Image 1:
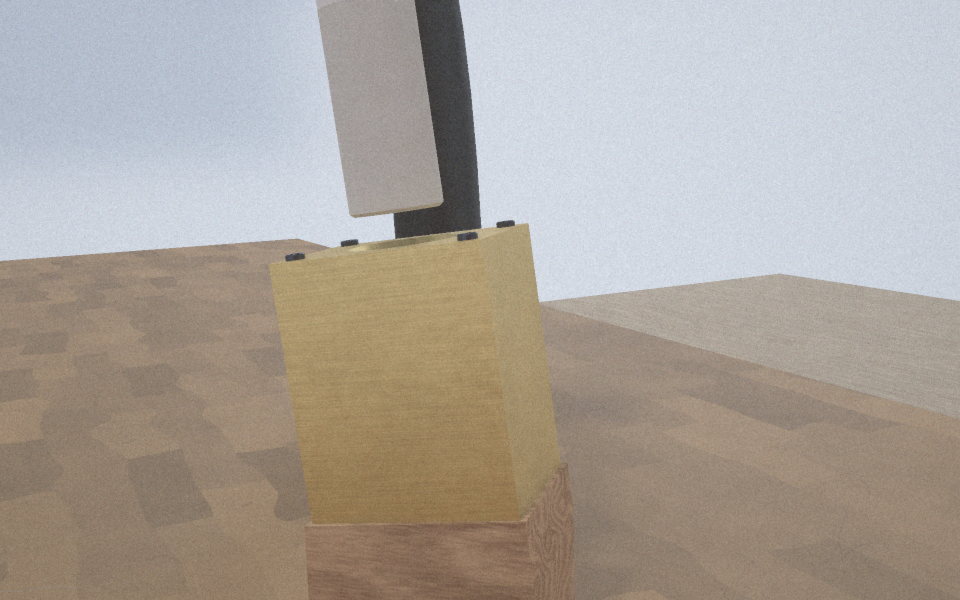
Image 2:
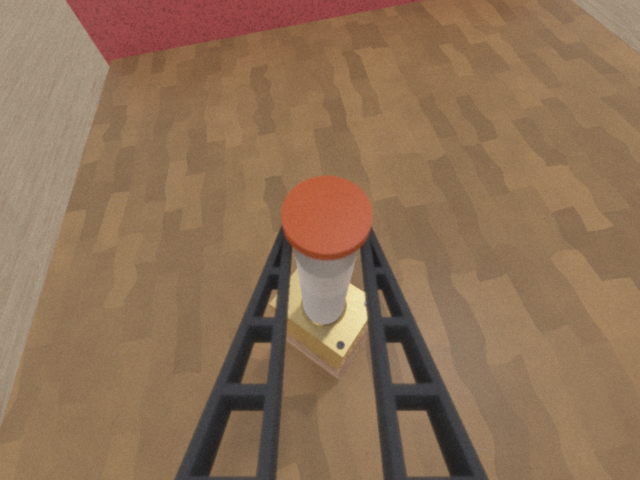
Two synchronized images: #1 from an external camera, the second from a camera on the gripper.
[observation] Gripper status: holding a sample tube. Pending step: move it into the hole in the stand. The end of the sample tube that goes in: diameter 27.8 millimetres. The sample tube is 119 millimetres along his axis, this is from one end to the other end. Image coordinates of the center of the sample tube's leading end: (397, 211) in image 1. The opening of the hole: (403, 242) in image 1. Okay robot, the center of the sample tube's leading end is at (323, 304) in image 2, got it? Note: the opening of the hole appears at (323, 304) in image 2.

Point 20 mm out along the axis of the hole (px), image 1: (392, 174)
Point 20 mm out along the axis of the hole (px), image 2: (324, 296)
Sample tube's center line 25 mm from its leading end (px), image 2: (324, 292)
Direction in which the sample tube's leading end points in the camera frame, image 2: [0.00, 0.46, 0.89]
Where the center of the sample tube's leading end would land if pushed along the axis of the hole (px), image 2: (323, 307)
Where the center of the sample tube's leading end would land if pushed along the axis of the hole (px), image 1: (401, 242)
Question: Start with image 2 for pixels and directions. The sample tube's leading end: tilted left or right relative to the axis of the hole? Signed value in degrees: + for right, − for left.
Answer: 0.0
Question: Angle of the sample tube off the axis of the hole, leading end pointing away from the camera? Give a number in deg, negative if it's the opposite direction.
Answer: 0.3
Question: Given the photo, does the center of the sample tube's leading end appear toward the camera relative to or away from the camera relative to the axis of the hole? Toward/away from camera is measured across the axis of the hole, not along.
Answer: Toward
